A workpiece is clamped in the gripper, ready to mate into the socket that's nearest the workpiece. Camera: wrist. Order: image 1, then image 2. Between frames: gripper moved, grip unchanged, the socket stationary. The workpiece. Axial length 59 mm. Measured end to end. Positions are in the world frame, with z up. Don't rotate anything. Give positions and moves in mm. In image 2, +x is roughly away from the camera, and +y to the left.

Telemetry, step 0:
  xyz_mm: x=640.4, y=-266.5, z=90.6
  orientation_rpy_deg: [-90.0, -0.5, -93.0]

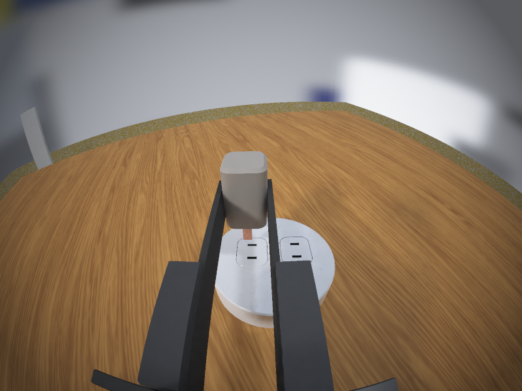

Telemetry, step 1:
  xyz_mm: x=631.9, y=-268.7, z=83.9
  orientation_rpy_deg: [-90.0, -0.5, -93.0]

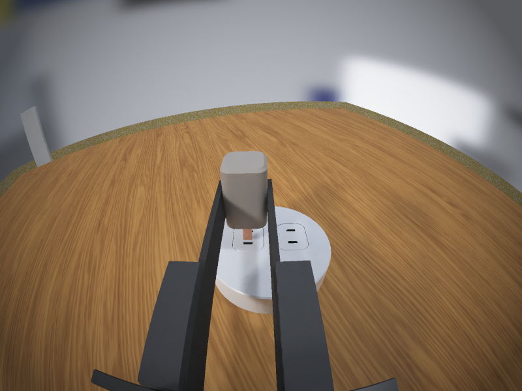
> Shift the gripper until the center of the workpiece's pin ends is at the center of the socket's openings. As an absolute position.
x=632.2, y=-268.7, z=79.7
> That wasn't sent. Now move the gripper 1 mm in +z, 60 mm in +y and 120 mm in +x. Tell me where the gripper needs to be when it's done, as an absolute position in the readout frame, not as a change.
x=751.9, y=-208.7, z=84.9
